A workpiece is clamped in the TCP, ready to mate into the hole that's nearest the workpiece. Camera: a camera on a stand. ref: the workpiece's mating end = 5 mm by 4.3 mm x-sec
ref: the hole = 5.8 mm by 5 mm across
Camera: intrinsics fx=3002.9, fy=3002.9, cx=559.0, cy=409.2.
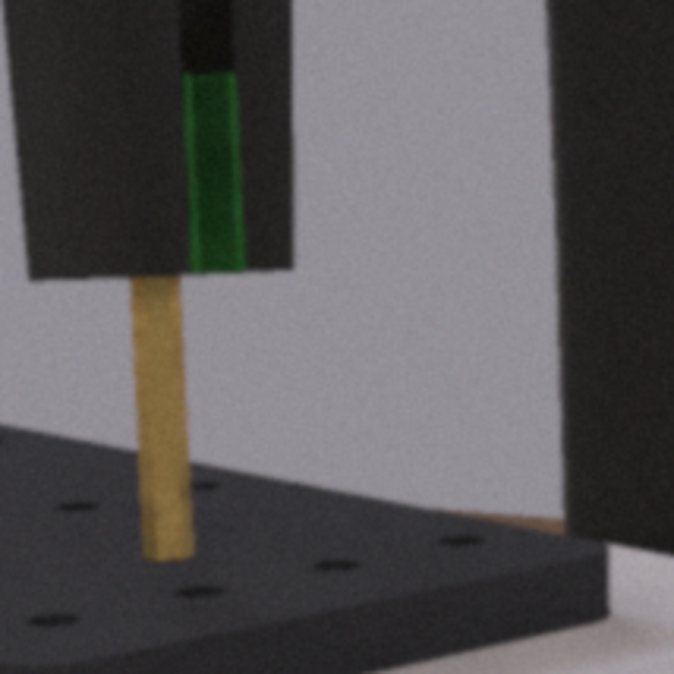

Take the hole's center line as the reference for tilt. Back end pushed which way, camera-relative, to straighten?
Toward the camera.
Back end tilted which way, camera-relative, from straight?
Away from the camera.
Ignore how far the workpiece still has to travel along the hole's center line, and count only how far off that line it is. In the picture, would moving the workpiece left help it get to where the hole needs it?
No
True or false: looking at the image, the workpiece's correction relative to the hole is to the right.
True
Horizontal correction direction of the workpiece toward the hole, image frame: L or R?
R
